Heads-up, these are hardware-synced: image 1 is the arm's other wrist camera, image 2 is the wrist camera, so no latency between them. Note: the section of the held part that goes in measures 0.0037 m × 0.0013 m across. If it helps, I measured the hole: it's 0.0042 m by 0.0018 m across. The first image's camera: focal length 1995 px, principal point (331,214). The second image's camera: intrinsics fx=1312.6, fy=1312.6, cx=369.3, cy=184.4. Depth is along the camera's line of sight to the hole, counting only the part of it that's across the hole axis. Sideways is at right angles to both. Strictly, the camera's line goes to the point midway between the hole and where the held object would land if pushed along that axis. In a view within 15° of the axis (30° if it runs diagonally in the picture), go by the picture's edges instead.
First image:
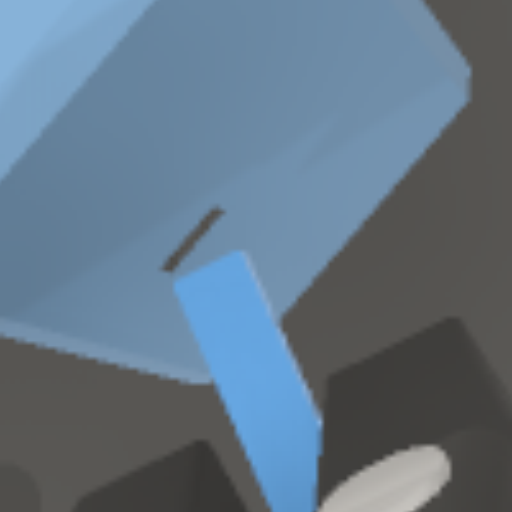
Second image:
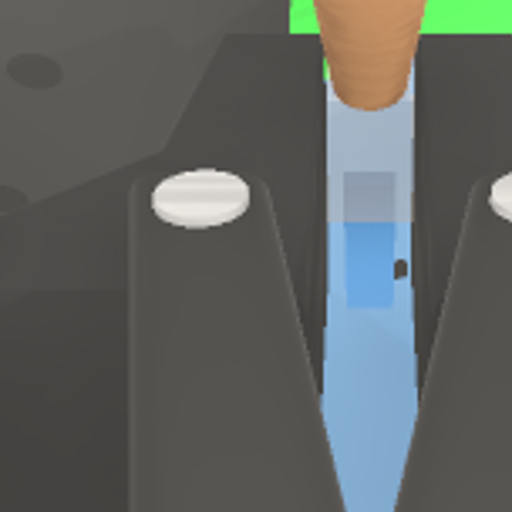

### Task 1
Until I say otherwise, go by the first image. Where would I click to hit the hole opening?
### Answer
(192,239)
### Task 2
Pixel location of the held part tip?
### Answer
(209,266)
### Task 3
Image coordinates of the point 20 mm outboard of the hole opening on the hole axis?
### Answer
(489,508)
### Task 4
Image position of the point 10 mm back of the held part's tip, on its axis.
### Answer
(293,458)
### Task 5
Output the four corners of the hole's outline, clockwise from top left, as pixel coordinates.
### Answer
(214,205), (224,211), (170,273), (159,269)
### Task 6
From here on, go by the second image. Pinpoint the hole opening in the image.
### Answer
(383,272)
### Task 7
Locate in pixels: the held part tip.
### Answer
(369,302)
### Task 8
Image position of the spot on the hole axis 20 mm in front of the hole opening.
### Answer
(274,138)
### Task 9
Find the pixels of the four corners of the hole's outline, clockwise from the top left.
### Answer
(360,269), (406,258), (407,276), (360,287)
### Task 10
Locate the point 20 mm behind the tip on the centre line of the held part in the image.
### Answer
(369,146)
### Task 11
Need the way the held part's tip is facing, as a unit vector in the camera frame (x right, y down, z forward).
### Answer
[0.00, 0.60, 0.80]
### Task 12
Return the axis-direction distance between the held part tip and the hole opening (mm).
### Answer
3.0
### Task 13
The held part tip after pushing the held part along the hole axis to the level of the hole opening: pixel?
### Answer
(384,319)
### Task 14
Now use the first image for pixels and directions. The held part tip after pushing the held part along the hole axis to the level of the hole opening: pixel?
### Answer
(164,226)
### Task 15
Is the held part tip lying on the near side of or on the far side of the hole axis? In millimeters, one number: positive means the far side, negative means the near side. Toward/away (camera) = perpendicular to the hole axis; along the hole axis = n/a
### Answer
-4.4
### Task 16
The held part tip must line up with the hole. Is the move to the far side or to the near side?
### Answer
Far side
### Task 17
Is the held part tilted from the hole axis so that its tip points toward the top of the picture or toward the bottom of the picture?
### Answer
Up
